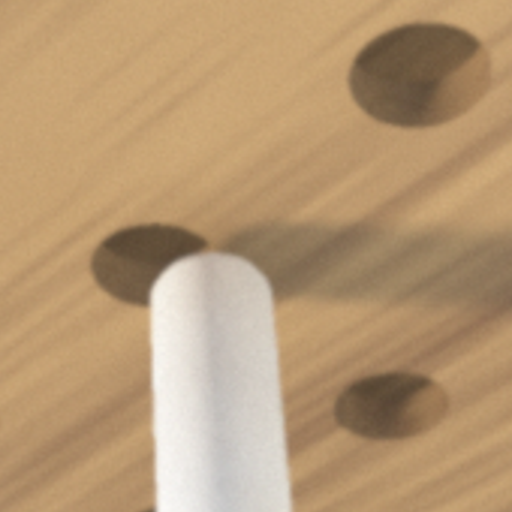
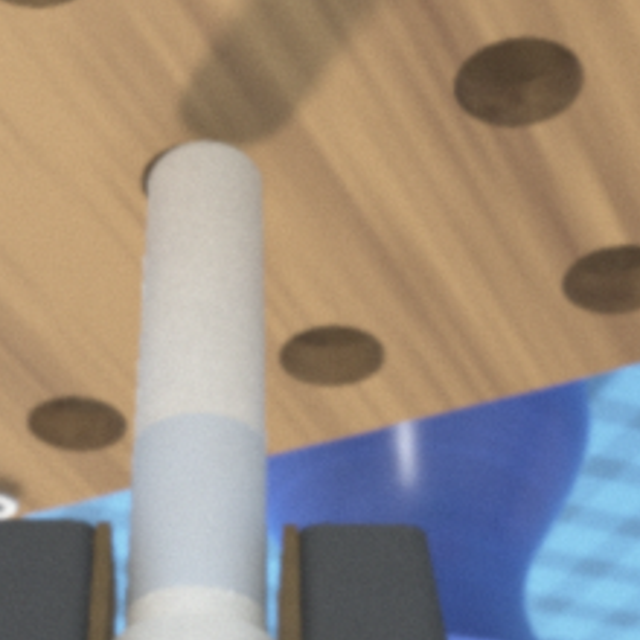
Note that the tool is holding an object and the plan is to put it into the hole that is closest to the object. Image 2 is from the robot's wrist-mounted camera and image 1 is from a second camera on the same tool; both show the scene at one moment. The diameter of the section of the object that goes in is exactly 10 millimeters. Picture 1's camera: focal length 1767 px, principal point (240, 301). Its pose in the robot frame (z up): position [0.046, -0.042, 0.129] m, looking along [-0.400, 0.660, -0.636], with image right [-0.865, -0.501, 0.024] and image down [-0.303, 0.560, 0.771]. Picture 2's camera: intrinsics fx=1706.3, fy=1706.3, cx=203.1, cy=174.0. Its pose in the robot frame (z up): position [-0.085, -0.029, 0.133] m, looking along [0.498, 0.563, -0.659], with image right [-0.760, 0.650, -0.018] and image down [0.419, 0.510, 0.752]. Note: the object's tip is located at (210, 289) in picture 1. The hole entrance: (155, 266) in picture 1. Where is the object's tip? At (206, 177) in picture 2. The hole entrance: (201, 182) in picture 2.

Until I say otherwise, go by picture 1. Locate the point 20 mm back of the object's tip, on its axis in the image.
(223, 487)
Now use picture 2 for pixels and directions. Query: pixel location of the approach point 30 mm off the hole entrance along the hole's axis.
(194, 468)
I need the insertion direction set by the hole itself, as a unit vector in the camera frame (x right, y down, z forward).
[0.02, -0.75, 0.66]
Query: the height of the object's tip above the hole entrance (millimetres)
3.6 mm
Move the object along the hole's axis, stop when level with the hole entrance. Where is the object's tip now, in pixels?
(207, 147)
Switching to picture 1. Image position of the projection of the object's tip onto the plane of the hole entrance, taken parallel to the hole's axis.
(210, 257)
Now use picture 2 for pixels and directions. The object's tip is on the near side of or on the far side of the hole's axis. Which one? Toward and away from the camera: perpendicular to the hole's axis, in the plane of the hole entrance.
Near side
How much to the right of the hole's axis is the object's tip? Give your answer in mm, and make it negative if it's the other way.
+0.4
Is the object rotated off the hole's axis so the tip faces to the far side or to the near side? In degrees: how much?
Far side, 2°
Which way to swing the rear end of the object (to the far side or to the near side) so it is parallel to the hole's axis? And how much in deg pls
Far side, 2°
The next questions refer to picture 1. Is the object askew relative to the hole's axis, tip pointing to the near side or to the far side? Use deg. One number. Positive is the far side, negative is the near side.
+1
